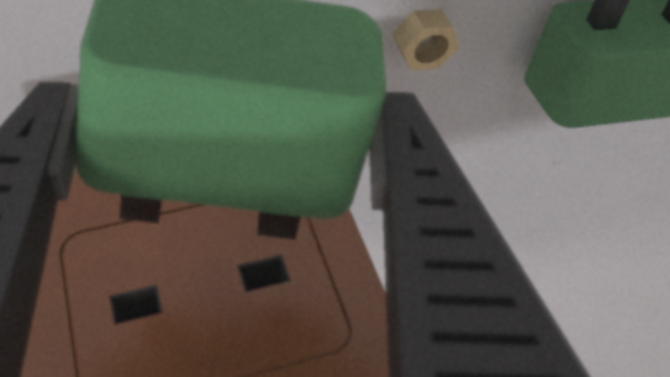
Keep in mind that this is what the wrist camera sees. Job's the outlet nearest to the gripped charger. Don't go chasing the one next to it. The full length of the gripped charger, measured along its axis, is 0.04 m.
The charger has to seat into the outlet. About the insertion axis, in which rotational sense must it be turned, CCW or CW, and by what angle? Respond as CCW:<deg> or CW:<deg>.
CCW:17.9

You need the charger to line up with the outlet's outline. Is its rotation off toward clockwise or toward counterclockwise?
It's off toward clockwise.

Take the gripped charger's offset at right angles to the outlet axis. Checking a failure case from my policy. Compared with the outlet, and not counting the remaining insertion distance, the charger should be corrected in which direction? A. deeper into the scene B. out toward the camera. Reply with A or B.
B

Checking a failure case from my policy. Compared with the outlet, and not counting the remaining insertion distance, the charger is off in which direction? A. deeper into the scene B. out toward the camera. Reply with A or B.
A

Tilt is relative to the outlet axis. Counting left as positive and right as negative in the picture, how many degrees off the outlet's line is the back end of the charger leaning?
-8.5°

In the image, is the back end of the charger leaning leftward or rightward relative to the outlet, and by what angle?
Rightward, 8.5°

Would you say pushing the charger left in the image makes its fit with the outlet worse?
No

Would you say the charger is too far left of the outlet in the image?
No
